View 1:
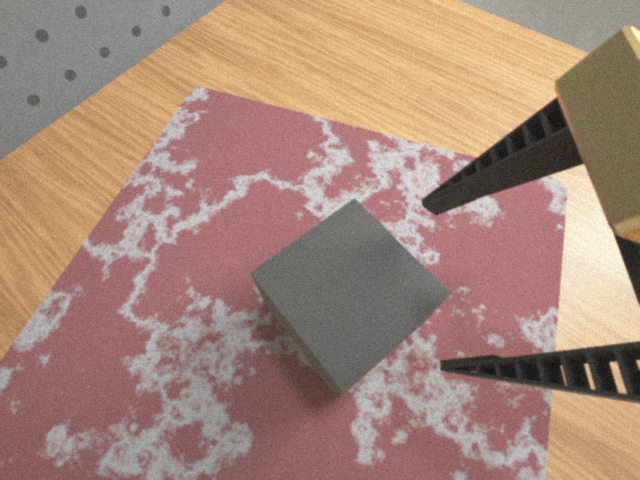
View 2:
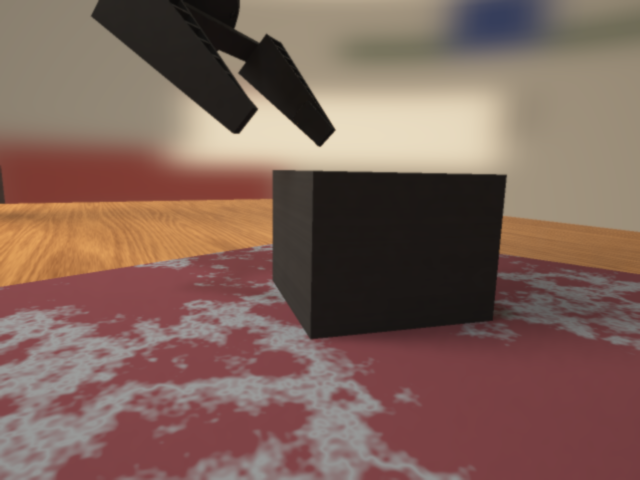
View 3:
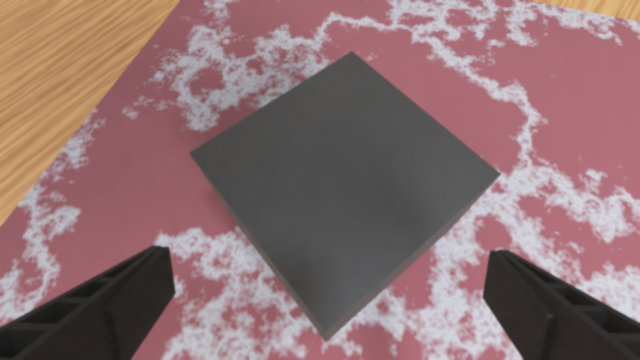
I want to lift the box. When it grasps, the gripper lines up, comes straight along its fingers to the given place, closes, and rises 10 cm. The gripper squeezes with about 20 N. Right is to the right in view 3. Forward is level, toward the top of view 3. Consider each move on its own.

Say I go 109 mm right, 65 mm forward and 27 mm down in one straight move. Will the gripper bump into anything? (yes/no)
yes

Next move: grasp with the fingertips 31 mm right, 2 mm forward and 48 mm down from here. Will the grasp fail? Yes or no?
Yes

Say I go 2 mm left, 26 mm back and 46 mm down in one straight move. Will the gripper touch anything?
No

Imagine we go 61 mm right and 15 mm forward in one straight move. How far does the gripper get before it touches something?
All the way

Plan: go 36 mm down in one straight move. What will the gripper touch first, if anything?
Nothing
